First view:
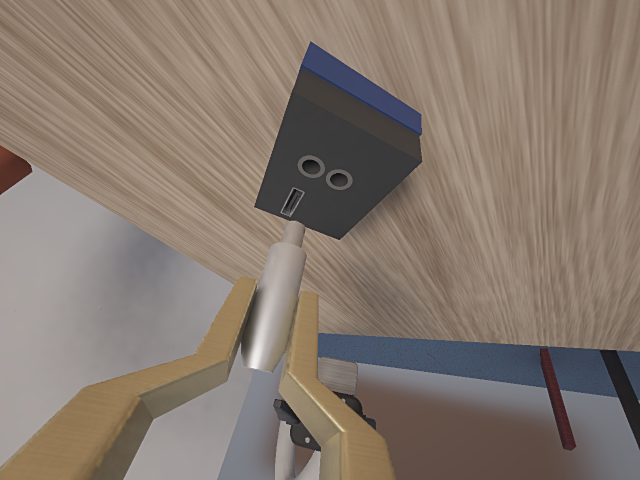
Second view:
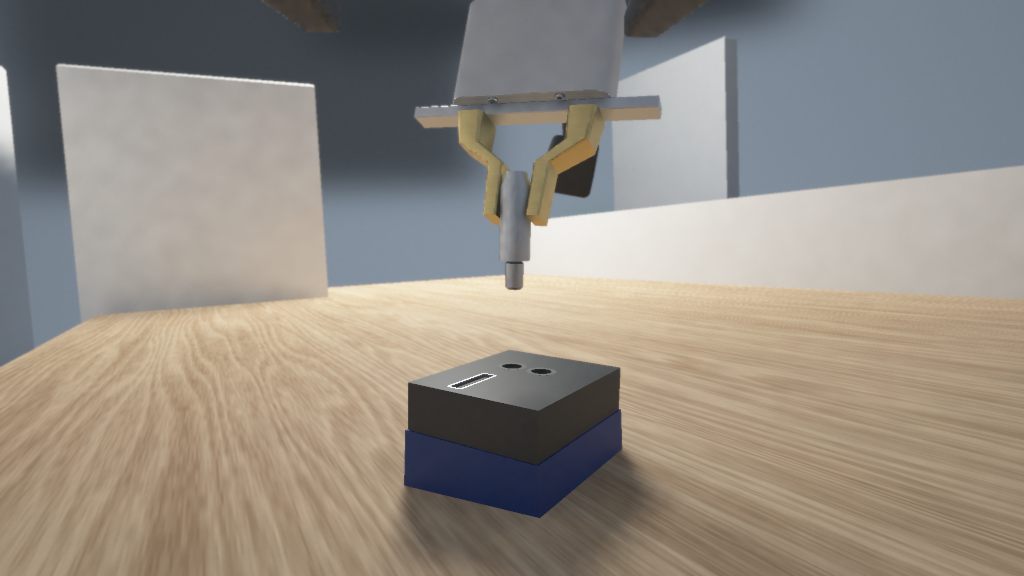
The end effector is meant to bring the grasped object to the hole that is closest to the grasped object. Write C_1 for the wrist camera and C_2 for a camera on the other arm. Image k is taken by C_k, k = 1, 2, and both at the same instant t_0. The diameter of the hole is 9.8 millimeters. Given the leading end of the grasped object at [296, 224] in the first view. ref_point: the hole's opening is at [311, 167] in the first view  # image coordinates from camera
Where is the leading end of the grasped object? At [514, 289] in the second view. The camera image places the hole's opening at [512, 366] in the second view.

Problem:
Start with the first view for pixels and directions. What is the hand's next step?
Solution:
It's lined up and straight, so guide it straight in.

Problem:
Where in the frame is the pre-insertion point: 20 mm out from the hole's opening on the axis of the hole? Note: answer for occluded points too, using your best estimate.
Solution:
[303, 195]

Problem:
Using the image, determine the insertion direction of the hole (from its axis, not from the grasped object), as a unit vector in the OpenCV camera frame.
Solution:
[0.16, -0.83, 0.54]

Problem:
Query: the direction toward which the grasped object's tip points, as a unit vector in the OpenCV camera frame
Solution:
[0.16, -0.83, 0.54]

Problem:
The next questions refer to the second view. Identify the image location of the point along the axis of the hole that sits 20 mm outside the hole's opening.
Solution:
[513, 325]

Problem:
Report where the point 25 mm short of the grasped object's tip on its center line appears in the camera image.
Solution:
[515, 237]

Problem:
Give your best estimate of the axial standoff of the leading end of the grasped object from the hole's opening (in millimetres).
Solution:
38

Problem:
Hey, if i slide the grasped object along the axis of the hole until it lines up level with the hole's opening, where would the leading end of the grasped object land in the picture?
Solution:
[512, 366]

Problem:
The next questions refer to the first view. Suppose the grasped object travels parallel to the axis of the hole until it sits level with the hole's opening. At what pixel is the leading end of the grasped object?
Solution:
[311, 166]

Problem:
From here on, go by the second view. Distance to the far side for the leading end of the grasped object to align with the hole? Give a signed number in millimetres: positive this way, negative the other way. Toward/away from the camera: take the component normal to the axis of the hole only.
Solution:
0

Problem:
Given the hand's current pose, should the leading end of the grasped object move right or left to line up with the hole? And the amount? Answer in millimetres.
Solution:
0 mm
